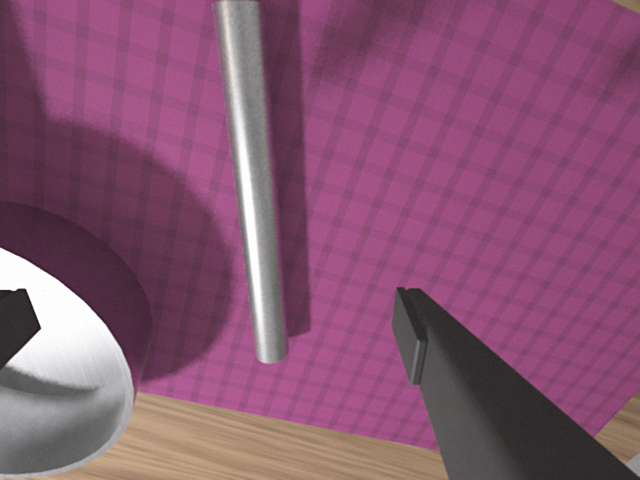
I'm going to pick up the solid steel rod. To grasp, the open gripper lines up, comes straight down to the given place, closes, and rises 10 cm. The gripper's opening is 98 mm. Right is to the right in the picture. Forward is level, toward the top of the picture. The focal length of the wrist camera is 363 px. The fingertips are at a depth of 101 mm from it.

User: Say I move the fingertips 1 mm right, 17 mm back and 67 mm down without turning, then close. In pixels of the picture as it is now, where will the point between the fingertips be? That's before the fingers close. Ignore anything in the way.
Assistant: (256, 251)

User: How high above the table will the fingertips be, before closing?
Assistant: 19 mm

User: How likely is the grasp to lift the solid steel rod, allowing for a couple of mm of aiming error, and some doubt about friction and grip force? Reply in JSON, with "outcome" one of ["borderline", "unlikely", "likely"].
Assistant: {"outcome": "unlikely"}

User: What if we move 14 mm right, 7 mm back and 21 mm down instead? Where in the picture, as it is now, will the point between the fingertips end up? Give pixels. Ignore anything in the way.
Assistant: (275, 286)

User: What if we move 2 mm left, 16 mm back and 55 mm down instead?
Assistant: (246, 262)

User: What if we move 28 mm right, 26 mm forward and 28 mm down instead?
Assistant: (316, 184)

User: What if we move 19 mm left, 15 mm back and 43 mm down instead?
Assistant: (198, 274)

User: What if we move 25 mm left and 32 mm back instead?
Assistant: (149, 394)

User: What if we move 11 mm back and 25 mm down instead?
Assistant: (237, 290)
